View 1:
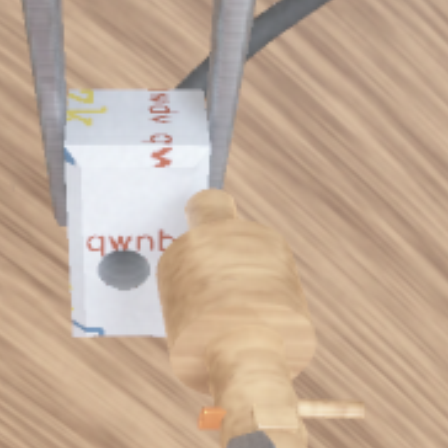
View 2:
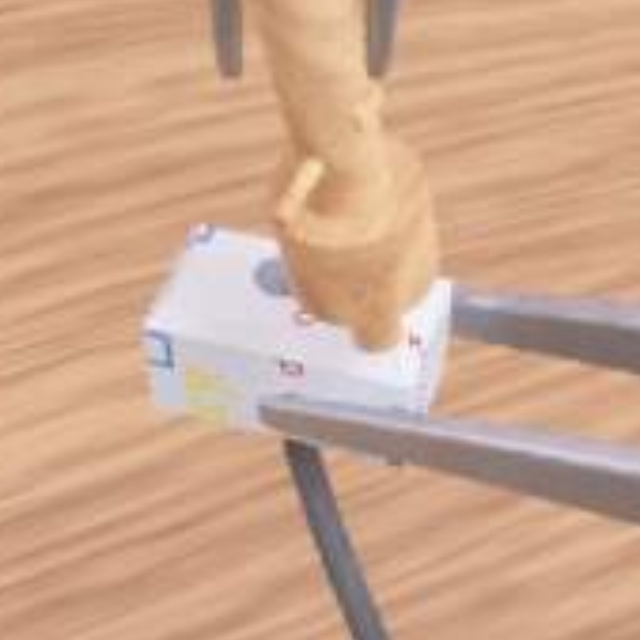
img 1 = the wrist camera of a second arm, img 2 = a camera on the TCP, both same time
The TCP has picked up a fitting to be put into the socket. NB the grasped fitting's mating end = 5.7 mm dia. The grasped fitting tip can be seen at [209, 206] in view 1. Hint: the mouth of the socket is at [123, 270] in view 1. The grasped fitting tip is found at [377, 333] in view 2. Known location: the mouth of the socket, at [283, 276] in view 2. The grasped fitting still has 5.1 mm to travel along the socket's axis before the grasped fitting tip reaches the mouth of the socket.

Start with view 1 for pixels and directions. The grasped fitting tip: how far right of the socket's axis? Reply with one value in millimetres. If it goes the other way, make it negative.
10

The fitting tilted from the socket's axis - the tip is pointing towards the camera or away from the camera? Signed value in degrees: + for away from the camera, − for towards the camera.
-8

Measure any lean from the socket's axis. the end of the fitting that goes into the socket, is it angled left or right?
left

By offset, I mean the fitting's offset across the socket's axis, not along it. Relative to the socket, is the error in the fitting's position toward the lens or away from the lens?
Toward the lens
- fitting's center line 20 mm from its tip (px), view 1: [240, 335]
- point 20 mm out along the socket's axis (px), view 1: [123, 379]
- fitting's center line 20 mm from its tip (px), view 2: [349, 203]
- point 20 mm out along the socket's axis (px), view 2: [278, 140]
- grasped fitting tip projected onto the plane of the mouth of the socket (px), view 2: [376, 366]
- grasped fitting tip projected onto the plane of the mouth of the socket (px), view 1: [206, 182]

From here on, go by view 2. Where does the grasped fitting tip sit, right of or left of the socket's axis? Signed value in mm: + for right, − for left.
10

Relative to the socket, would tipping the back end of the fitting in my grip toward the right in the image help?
Yes
